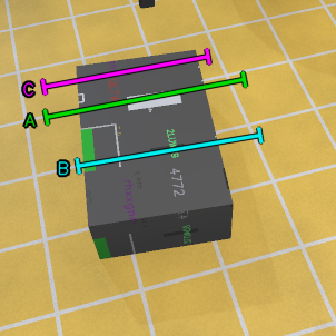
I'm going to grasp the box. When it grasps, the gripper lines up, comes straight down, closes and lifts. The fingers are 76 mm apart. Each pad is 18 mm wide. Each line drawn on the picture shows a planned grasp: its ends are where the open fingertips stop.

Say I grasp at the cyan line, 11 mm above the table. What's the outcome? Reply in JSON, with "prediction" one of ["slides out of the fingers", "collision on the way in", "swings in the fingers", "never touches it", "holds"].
{"prediction": "holds"}
